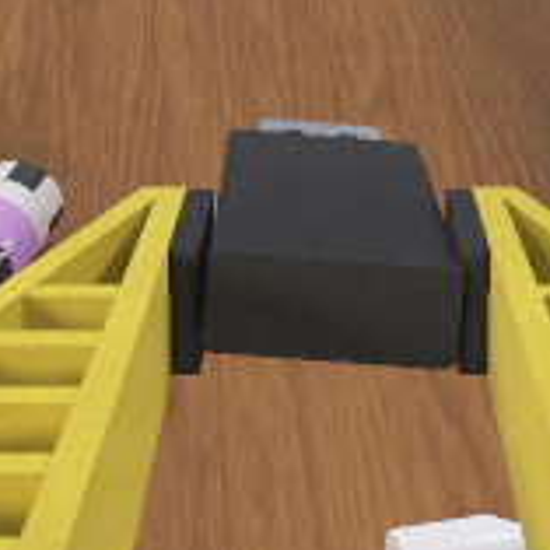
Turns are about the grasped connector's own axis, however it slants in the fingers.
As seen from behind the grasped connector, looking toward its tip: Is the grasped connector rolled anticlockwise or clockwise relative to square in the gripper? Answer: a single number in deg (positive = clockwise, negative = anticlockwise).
5
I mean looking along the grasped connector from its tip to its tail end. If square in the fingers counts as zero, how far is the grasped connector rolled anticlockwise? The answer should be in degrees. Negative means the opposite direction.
5
